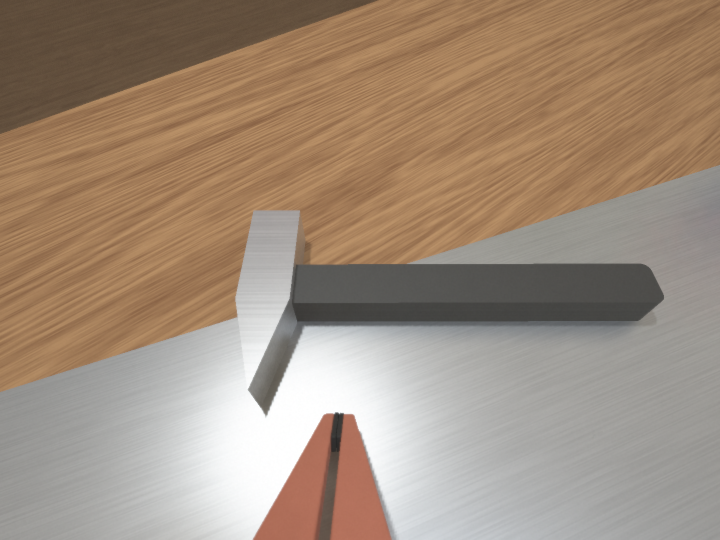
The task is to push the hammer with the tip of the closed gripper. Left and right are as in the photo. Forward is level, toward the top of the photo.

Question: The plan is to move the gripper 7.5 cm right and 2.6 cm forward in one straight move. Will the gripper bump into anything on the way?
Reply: No
